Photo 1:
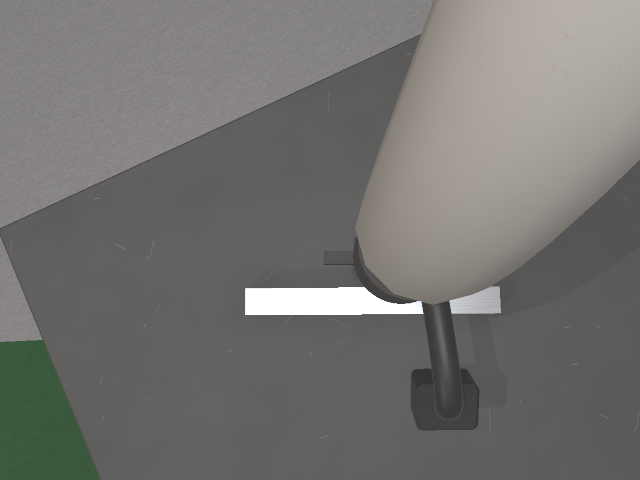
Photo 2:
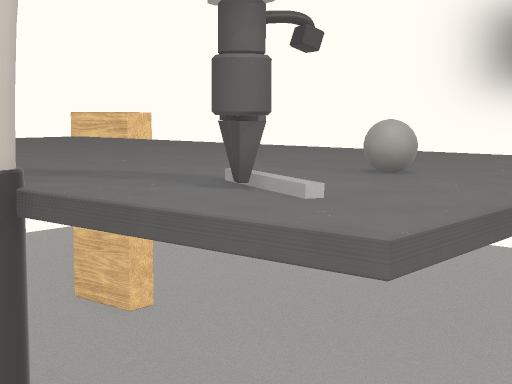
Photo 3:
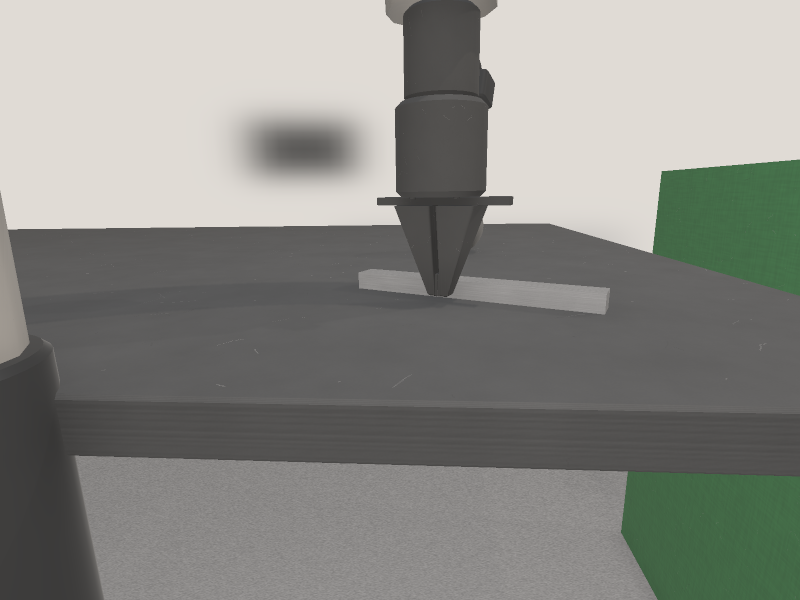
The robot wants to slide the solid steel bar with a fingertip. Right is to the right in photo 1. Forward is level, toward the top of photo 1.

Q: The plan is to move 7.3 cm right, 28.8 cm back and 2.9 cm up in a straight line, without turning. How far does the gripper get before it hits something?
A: About 1.0 cm
